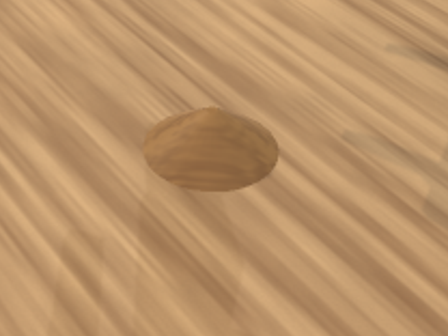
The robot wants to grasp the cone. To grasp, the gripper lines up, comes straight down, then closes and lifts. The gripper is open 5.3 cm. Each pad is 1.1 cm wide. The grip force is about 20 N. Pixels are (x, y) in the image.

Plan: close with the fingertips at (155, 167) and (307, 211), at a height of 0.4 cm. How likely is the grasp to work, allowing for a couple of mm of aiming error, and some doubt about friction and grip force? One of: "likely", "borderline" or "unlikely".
unlikely
